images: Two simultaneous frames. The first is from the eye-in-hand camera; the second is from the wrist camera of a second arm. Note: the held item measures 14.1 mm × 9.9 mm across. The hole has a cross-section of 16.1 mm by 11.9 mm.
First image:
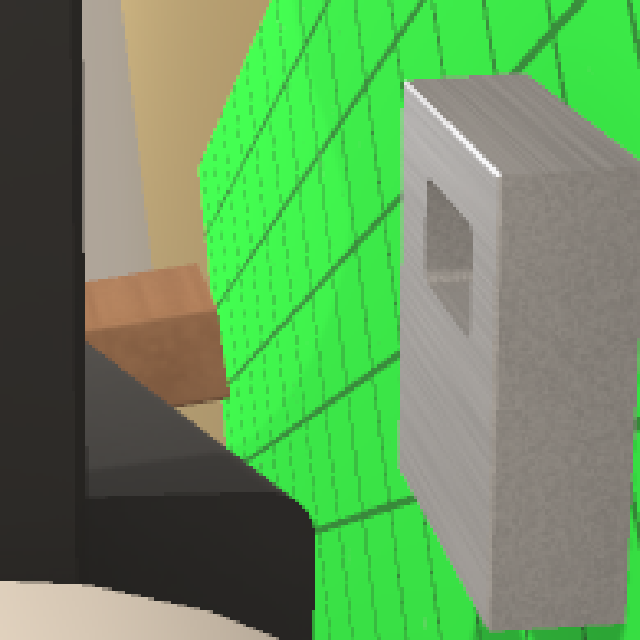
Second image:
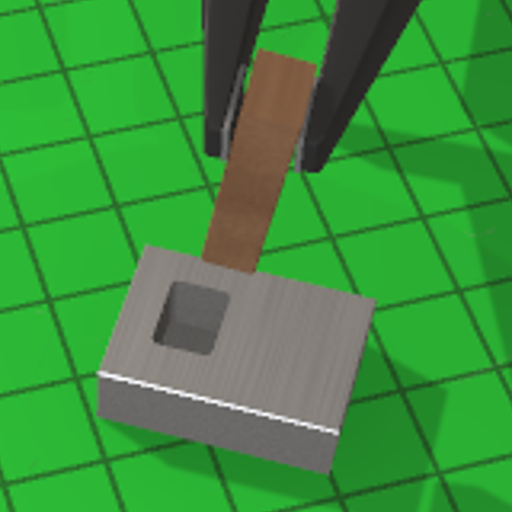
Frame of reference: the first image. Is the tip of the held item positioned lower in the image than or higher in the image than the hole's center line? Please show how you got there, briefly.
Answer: Tip at [213, 328], hole at [447, 255]
Gap along the axis ≈ 23.9 mm
Pushed straight in, it lands at [446, 314]
Its miss has a component of 59.0 px down in the image
Scale that way ≈ 9.96 px/mm
Offset = 59.0 / 9.96 = 5.9 mm
Answer: lower
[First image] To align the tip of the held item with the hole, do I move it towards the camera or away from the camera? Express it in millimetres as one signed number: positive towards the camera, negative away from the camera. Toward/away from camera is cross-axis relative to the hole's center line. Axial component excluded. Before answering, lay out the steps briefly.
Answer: The first image: tip at [213, 328], hole at [447, 255]
The second image: tip at [234, 237], hole at [191, 317]
Let g be the gap along the axis, d the offset away from the first image's camera, and s the offset downward in the first image
s ≈ 5.9 mm
In the first image it looks 23.6 mm out along the axis: 0.96 g + 0.26 d = 23.6
In the second image it looks 14.4 mm out along the axis: 0.64 g - 0.75 d + 0.16 s = 14.4
Solving: g = 23.9 mm, d = 2.5 mm
Answer: 2.5
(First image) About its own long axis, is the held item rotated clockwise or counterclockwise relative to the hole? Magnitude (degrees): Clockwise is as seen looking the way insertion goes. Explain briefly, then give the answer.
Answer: Across its tip, its midline runs from [205, 282] to [220, 374]
Matched to the hole, that would run from [206, 283] to [219, 372]
So it's rolled about 3° counterclockwise
Answer: counterclockwise, 3°
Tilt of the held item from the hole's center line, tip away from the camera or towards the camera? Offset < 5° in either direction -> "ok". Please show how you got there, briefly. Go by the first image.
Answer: If it were straight, the held item would be seen about 82° from end-on
It's seen about 85° from end-on
Its back end leans 85 - 82 = 3° away from the camera, so its tip points towards the camera
Answer: ok
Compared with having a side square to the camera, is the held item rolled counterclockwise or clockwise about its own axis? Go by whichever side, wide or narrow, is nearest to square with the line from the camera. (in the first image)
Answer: clockwise
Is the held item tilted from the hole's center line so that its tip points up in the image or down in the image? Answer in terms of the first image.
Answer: up
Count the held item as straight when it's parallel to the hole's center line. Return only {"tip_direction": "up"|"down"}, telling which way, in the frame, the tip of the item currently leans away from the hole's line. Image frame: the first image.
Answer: {"tip_direction": "up"}
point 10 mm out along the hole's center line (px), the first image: [348, 261]
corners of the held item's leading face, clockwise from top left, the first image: [196, 261], [216, 305], [230, 400], [210, 349]
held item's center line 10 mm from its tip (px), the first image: [116, 345]
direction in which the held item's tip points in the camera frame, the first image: [0.98, -0.17, -0.02]
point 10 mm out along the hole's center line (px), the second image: [195, 282]
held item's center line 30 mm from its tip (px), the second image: [272, 112]
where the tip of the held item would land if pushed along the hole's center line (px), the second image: [223, 325]
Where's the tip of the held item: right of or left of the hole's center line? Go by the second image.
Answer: right
